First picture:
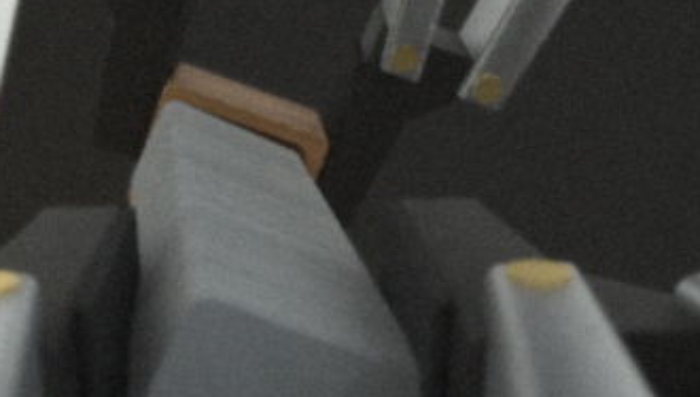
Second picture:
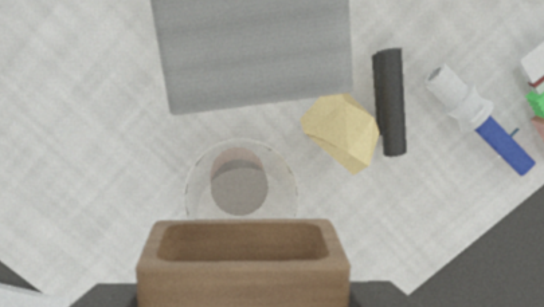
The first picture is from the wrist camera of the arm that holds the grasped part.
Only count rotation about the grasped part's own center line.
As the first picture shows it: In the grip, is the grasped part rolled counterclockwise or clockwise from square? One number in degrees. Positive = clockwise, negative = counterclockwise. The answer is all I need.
26
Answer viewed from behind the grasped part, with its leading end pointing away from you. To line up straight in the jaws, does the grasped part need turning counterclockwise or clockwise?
counterclockwise
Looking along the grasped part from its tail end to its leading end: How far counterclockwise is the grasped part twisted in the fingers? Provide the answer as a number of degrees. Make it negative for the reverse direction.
-26
